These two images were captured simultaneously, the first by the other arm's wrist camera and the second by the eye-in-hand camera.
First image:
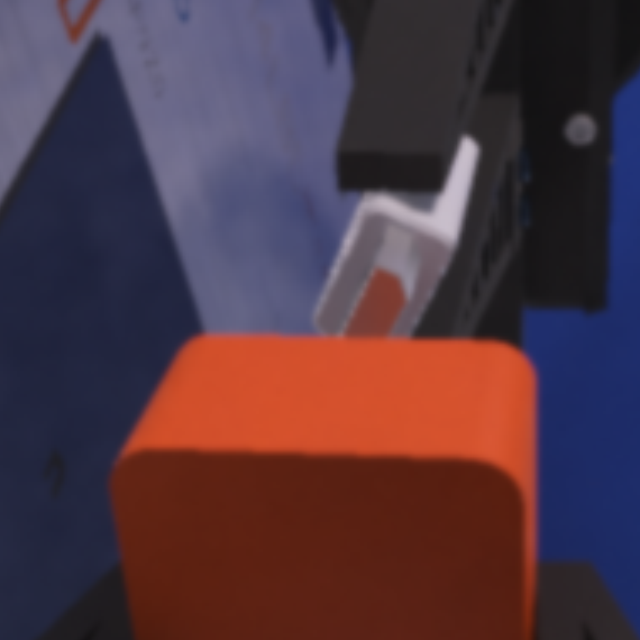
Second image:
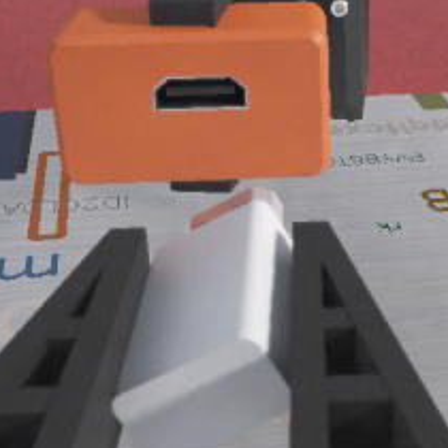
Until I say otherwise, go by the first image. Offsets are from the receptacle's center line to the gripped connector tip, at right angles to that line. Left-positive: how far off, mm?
8.8 mm

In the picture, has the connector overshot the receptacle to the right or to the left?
It has overshot to the left.

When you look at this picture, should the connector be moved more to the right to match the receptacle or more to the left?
right

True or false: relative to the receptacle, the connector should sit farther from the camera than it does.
True
